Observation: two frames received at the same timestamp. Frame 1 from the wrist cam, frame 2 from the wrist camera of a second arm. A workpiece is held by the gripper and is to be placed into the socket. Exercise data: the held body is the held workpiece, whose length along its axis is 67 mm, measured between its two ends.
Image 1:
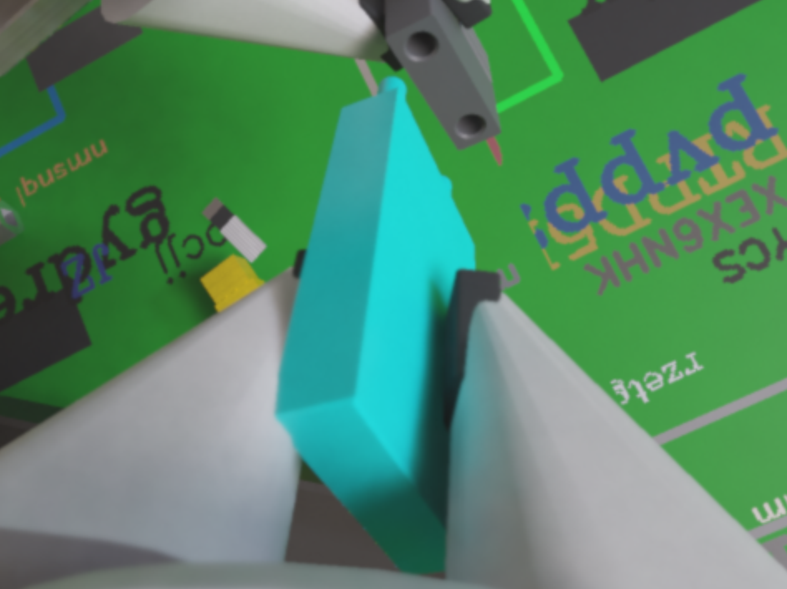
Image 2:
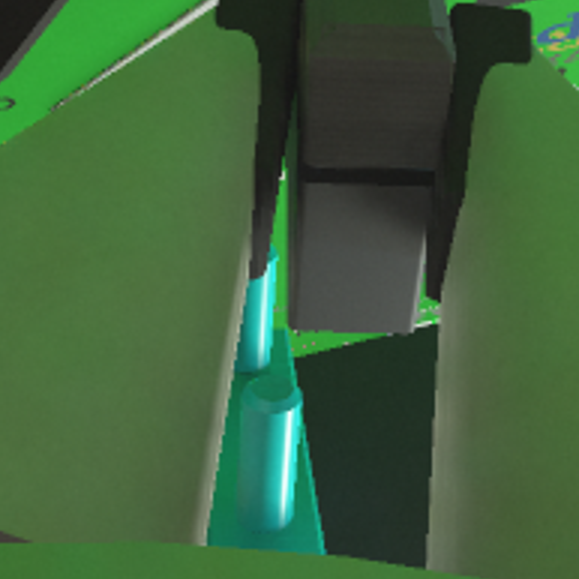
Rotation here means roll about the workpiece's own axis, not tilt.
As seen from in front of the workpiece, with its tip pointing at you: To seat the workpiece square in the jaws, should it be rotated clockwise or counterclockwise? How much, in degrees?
Counterclockwise, 30°
